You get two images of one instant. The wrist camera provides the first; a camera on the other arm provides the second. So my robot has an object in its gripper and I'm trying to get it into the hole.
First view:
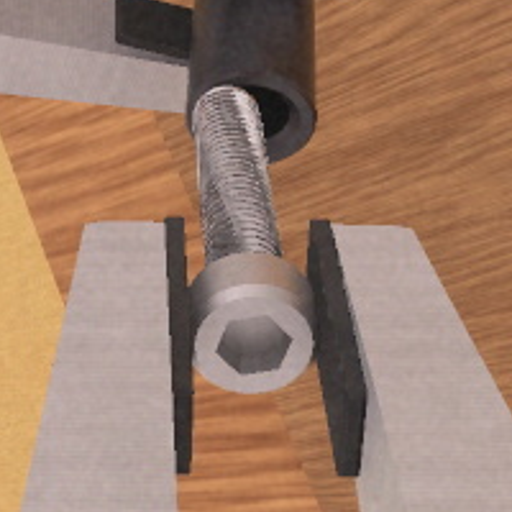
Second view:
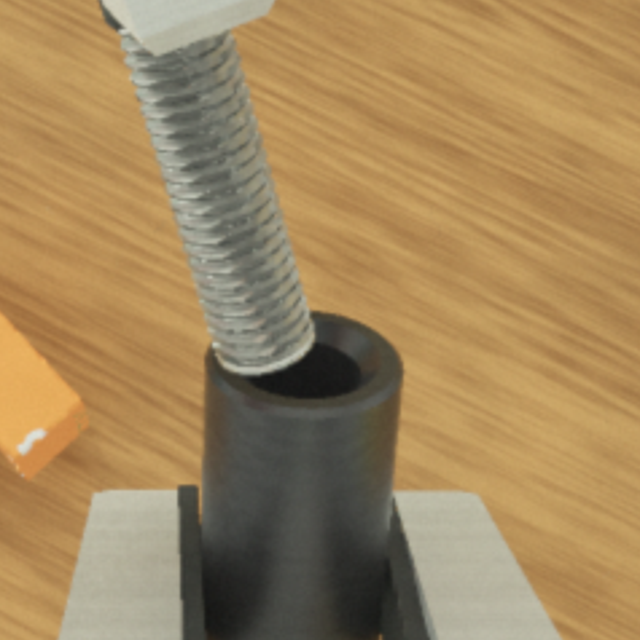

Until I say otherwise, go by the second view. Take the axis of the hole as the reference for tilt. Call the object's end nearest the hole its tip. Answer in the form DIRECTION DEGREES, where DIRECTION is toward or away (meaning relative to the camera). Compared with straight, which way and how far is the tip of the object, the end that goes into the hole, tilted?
away 2
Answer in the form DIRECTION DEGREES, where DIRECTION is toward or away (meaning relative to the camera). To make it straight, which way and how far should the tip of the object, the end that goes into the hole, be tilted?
toward 2
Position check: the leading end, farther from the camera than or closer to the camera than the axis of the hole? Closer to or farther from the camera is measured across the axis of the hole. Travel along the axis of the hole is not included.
Closer
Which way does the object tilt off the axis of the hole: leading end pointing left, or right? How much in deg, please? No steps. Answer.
Right, 16°
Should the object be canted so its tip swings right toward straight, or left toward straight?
Left
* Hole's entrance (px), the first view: (250, 121)
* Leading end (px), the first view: (226, 113)
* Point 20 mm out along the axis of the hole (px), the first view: (246, 292)
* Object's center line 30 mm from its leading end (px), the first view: (250, 317)
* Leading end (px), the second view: (266, 346)
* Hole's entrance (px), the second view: (304, 356)
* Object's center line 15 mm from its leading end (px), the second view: (199, 117)
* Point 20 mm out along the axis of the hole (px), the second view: (321, 46)
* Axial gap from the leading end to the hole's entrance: 2.8 mm
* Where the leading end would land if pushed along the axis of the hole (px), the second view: (264, 386)
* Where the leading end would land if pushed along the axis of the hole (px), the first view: (227, 92)
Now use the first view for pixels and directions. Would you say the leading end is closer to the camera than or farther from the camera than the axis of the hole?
Closer
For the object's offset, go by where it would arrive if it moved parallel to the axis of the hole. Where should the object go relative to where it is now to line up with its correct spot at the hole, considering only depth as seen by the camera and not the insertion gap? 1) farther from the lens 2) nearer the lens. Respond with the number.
1
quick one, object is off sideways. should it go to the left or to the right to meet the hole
to the right
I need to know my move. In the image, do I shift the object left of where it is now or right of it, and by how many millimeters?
Right of it, 2.2 mm
